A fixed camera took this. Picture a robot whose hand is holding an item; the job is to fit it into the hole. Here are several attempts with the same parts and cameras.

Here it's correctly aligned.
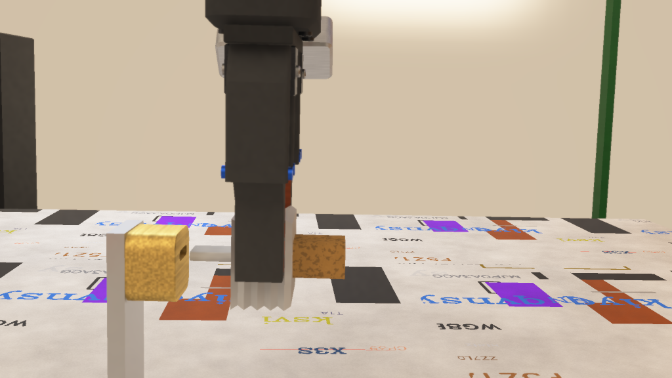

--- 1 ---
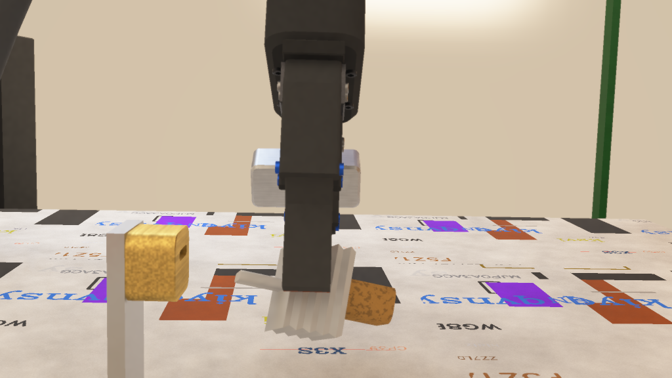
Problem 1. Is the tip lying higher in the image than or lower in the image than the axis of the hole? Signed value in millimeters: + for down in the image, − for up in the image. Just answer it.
9

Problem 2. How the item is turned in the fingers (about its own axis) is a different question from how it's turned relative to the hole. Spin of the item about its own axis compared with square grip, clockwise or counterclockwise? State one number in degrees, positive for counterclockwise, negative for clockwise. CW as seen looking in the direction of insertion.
2

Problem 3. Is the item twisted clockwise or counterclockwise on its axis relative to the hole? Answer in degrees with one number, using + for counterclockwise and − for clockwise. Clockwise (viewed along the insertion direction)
-21
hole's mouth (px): [183, 252]

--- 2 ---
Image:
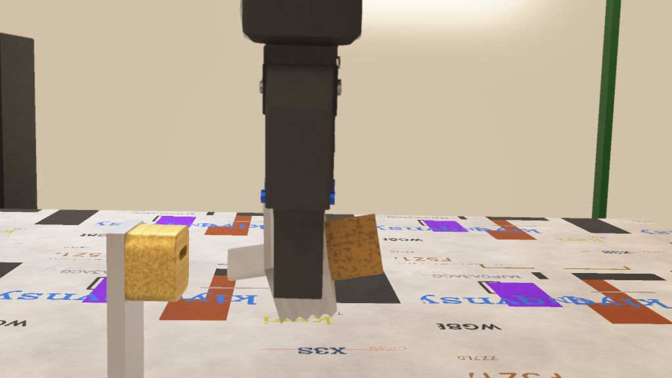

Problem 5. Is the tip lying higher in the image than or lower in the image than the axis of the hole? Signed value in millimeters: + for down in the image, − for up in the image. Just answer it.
4

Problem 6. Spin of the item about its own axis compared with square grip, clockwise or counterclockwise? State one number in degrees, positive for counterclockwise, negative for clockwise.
29

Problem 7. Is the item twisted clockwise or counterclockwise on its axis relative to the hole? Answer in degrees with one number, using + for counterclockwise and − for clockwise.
38
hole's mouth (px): [183, 252]

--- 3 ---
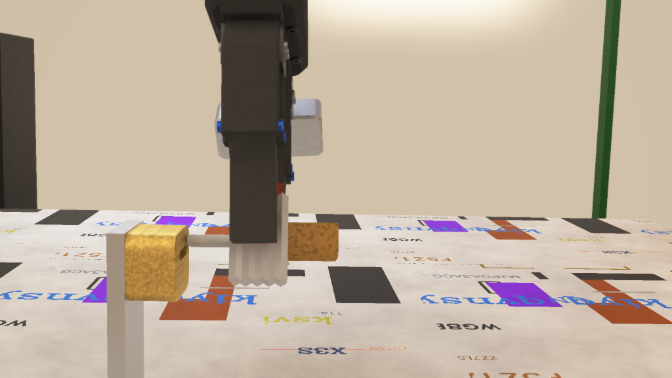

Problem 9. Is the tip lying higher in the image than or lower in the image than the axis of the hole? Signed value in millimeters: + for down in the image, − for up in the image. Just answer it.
-5

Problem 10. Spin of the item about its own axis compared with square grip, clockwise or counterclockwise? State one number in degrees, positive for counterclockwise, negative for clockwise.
2

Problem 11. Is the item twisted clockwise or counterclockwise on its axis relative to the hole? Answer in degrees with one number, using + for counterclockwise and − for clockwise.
-18
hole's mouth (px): [183, 252]

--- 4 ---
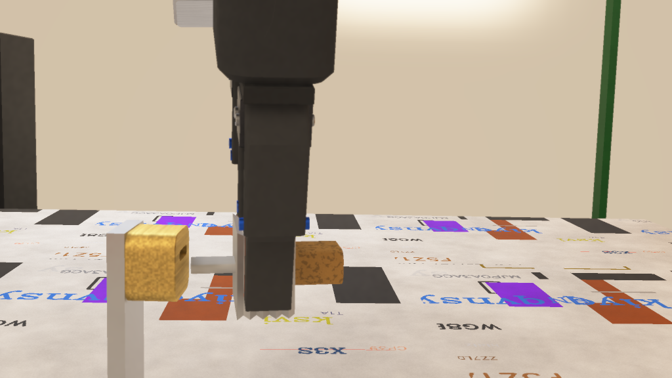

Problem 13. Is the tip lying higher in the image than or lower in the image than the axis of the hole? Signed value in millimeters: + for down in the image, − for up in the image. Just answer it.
5

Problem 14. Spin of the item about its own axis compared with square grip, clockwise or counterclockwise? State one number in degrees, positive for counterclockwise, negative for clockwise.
-13

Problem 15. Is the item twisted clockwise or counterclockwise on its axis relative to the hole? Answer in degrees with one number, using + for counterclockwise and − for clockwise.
2
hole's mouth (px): [183, 252]

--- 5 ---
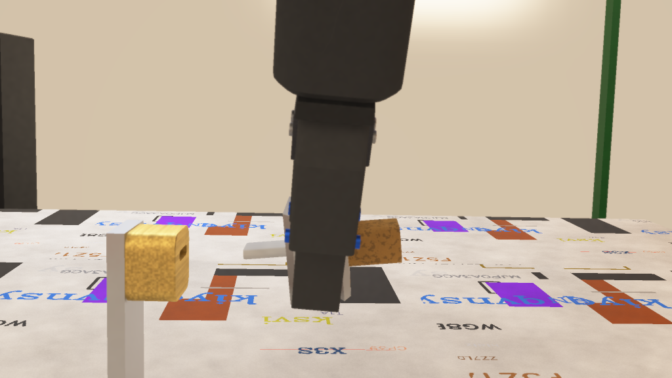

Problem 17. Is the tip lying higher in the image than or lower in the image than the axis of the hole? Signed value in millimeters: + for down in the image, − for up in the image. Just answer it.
-1

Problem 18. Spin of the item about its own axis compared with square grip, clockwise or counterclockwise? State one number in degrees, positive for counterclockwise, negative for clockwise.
-25

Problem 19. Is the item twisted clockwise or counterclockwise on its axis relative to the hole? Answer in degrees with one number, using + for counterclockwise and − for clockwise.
2
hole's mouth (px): [183, 252]

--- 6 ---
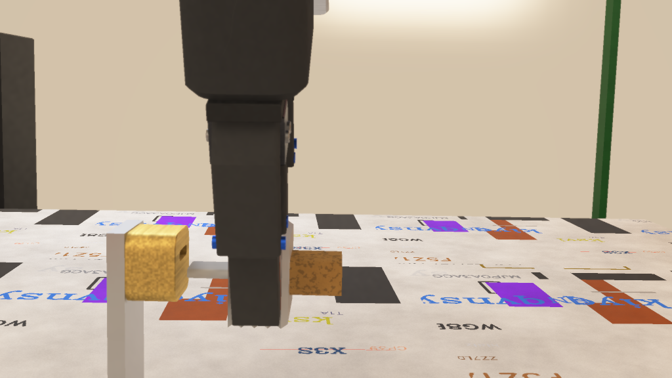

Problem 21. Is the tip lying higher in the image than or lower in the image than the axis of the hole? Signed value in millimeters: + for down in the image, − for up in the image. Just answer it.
7

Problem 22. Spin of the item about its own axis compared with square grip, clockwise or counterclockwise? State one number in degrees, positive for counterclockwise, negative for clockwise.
-18

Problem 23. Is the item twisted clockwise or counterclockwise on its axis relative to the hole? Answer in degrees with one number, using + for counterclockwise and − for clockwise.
1
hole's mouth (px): [183, 252]
